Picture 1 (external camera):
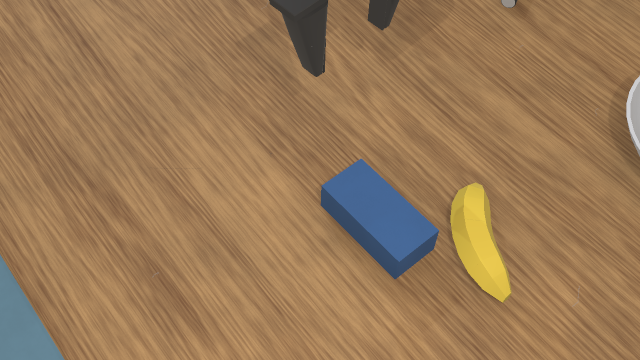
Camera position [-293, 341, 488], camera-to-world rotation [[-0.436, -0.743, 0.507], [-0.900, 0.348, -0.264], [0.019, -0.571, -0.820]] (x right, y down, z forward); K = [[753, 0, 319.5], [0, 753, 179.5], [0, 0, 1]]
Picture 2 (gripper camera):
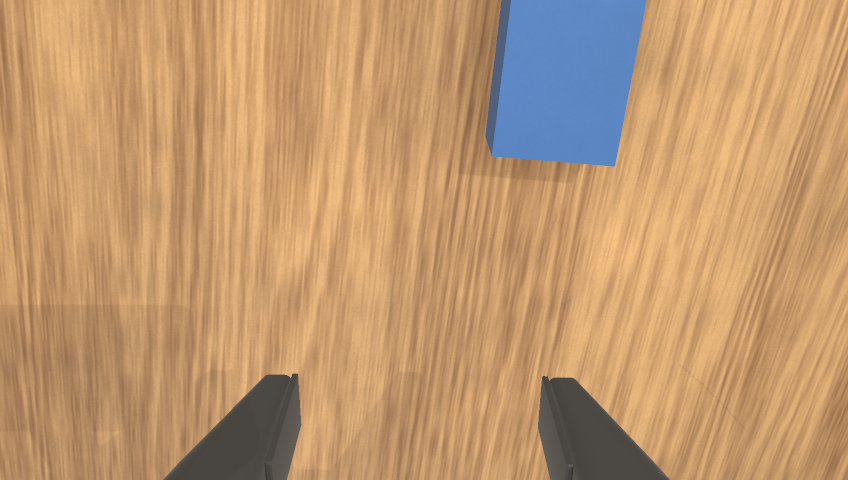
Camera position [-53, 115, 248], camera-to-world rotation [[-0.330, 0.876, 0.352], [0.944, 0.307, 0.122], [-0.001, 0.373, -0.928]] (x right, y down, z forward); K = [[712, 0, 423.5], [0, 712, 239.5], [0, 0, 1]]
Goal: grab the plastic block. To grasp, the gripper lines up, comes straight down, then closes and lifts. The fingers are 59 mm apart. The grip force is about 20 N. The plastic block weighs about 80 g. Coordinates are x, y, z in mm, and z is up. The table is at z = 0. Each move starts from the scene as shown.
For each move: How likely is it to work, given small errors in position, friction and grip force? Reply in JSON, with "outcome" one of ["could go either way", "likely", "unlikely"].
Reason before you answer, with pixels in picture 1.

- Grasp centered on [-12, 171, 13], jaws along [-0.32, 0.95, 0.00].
Open fingertips: [320, 206] and [374, 162]
Their height above the table: 13 mm
Way in: clear.
The fingers overlap it by 14 mm from their tips.
Width at the pads: 40 mm
Once gripped, the pads press on it head-on.
Weight: about 80 g
Center of mass: [377, 217], 38 mm horizontally from the middle of where it's gripped
The pads can hold that.
Answer: {"outcome": "likely"}

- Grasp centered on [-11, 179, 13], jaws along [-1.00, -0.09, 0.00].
Open fingertips: [317, 159] and [358, 214]
Their height above the table: 13 mm
Way in: a finger hits the plastic block at [368, 201].
Answer: {"outcome": "unlikely"}
